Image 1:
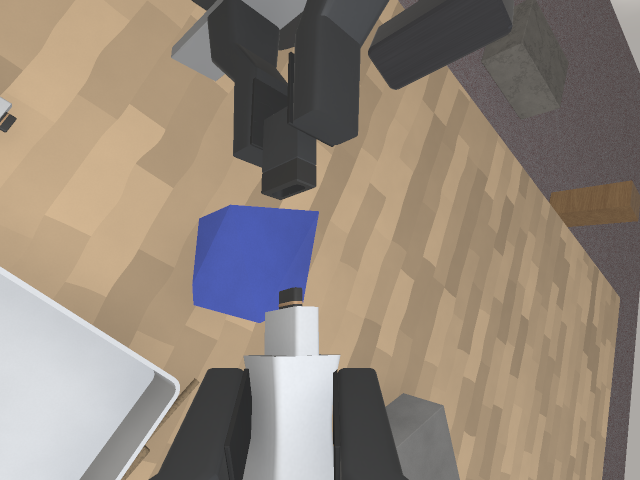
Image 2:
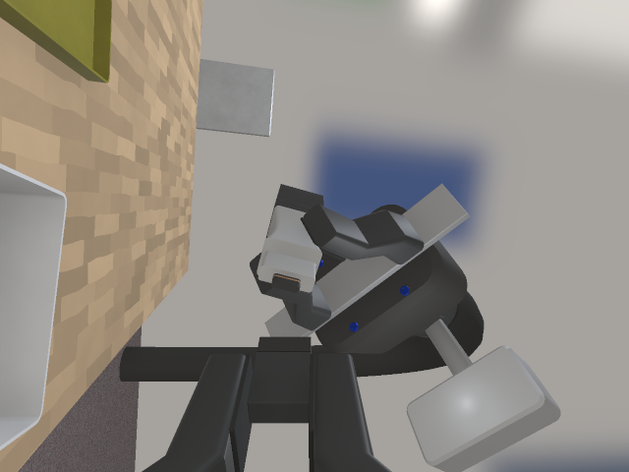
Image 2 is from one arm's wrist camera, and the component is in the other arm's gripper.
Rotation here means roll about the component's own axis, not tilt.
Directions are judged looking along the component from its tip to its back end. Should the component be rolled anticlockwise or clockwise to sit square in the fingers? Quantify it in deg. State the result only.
31° clockwise
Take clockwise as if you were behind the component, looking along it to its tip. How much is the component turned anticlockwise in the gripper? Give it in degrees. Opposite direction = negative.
-31
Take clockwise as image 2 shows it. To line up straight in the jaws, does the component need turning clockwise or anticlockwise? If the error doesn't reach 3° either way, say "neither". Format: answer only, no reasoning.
clockwise
